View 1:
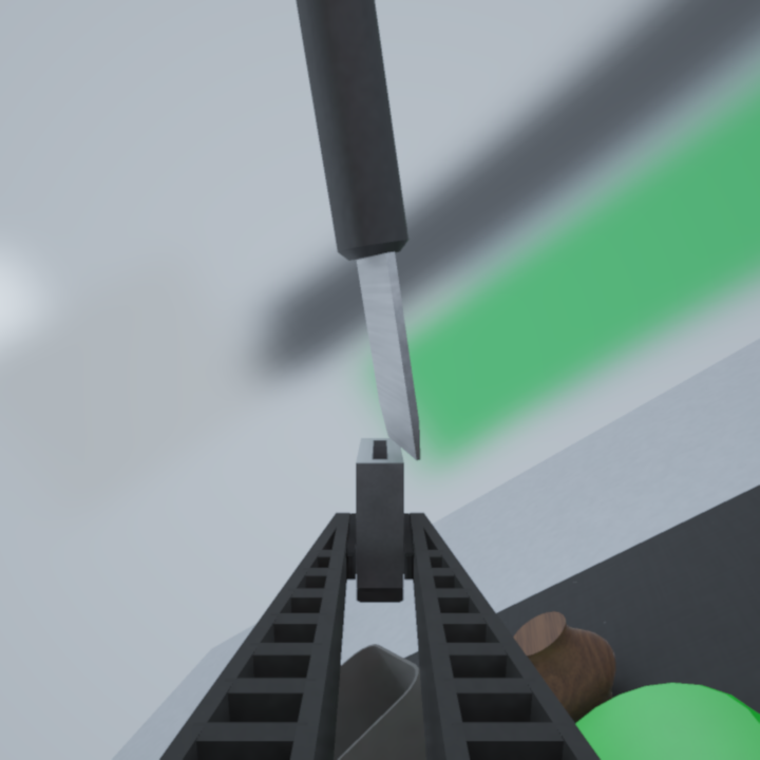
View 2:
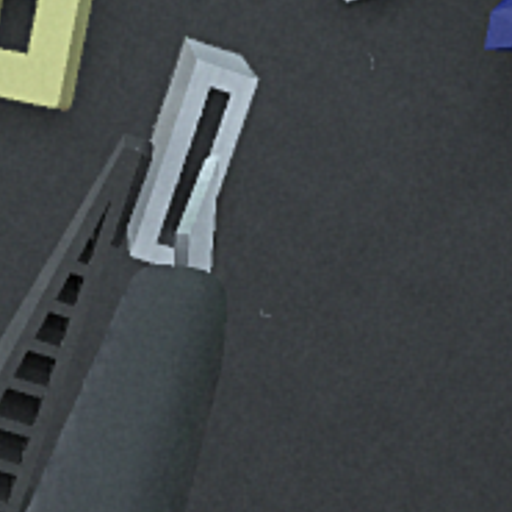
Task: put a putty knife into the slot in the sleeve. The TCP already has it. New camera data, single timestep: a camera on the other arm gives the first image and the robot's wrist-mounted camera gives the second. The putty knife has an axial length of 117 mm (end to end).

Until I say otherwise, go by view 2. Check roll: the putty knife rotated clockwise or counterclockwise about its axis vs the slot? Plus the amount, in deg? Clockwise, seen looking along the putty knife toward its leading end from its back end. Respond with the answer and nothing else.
Counterclockwise, 15 deg
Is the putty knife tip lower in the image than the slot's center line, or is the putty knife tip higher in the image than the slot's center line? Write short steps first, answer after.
Leading end at [211, 219], slot at [193, 169]
Gap along the axis ≈ 1.5 mm
Pushed straight in, it lands at [211, 217]
Its miss has a component of 47.9 px down in the image
Scale that way ≈ 6.54 px/mm
Offset = 47.9 / 6.54 = 7.3 mm
Answer: Lower
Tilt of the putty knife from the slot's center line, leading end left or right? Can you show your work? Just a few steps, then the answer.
Leading end at [211, 219]
50 mm back along its center line: [166, 352]
If it were straight, that would be at [246, 322]
The difference has a component of 79.2 px left
At about 8.43 px/mm, that's 79.2 / 8.43 = 9.4 mm
Its back end leans asin(9.4 / 50) = 11° that way, so its leading end points right
Answer: Right
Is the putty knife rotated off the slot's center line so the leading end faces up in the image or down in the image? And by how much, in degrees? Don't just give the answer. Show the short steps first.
Leading end at [211, 219]
50 mm back along its center line: [166, 352]
If it were straight, that would be at [246, 322]
The difference has a component of 32.4 px down in the image
At about 8.06 px/mm, that's 32.4 / 8.06 = 4.0 mm
Its back end leans asin(4.0 / 50) = 5° that way, so its leading end points up in the image
Answer: Up, 5 deg
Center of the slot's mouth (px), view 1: [380, 449]
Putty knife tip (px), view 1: [403, 447]
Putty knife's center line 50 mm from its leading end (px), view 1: [366, 207]
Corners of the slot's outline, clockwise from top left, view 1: [373, 440], [386, 440], [388, 459], [371, 459]
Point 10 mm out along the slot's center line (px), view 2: [198, 184]
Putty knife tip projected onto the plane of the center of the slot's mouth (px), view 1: [403, 454]
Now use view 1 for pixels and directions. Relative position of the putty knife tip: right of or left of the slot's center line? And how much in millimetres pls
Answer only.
Right, 5.1 mm
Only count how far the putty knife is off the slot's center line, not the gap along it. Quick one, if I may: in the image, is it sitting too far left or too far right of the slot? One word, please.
right
